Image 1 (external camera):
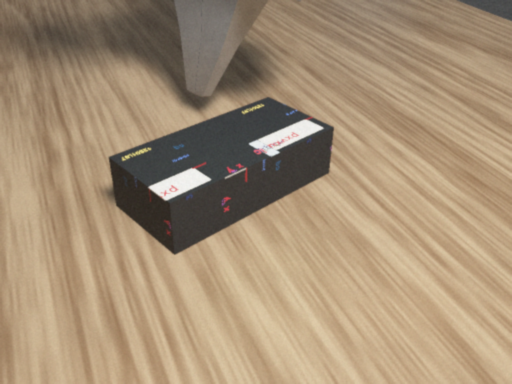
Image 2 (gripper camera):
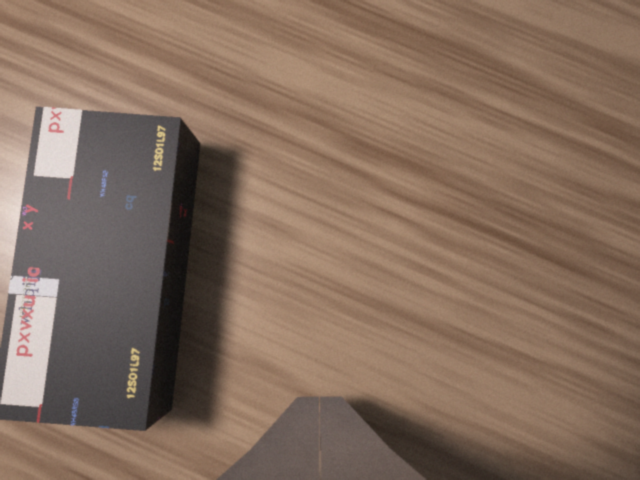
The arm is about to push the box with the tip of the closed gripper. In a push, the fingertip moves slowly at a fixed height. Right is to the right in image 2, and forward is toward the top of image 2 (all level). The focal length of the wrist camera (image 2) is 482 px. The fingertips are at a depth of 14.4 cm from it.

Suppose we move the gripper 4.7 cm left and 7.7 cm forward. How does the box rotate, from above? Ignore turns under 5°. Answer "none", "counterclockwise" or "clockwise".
counterclockwise
